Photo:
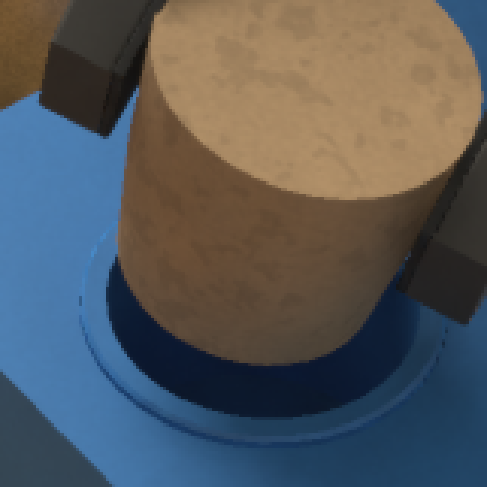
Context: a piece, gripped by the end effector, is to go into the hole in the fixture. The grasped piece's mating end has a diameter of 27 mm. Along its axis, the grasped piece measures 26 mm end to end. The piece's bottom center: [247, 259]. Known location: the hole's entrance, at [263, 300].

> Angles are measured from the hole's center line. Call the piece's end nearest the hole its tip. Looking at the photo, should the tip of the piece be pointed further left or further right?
It should be pointed further right.
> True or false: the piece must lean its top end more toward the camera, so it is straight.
False
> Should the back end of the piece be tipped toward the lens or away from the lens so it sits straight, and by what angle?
Away from the lens, 2°
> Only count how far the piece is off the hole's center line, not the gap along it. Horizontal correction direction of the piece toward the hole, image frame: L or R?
R
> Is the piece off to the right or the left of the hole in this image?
The left
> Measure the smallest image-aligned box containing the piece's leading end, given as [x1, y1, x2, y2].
[117, 157, 376, 364]
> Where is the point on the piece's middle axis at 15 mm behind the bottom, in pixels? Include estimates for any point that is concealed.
[286, 151]
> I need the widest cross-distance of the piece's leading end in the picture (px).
266
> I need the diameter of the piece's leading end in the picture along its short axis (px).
198
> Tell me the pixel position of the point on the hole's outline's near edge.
[254, 418]
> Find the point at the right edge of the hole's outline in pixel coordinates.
[420, 312]
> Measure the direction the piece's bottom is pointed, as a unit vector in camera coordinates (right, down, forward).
[-0.15, 0.64, 0.75]
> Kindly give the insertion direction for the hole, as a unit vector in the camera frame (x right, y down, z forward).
[0.02, 0.70, 0.72]
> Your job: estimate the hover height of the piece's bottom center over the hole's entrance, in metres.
0.0046
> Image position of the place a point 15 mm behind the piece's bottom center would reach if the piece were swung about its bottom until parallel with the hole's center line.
[255, 142]
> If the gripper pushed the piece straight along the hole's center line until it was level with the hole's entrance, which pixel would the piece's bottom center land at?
[244, 294]
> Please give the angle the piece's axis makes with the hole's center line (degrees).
11
